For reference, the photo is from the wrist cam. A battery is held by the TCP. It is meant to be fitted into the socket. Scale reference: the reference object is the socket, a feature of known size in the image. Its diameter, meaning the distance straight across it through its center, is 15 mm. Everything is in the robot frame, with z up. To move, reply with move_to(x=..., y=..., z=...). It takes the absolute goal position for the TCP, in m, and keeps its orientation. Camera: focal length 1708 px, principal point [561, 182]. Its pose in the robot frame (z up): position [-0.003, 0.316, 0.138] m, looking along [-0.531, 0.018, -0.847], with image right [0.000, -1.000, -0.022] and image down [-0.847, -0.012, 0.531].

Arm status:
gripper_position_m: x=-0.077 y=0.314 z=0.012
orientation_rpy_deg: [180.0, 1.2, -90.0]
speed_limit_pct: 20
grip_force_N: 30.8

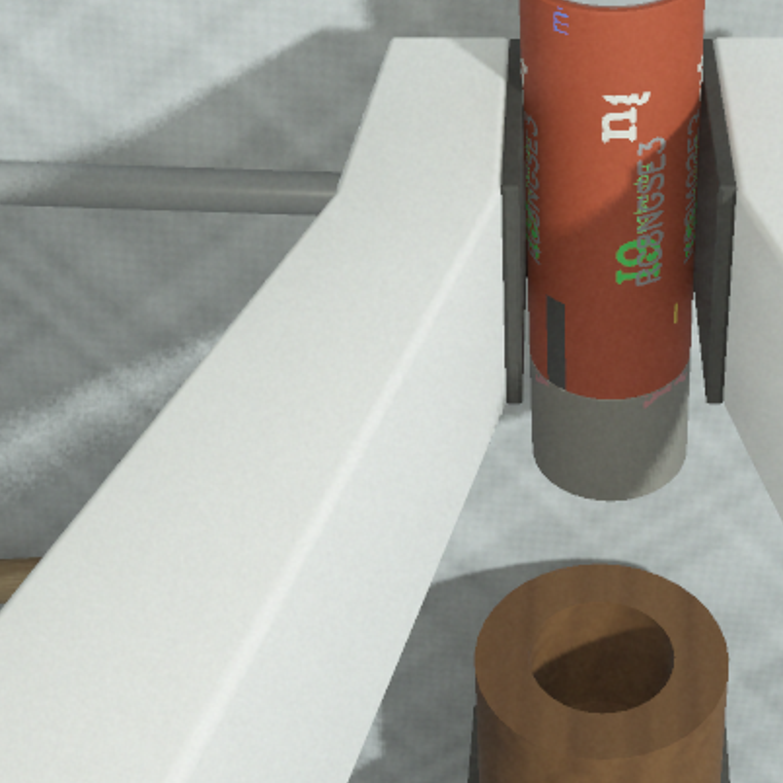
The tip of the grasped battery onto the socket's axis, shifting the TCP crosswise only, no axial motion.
move_to(x=-0.077, y=0.314, z=0.010)
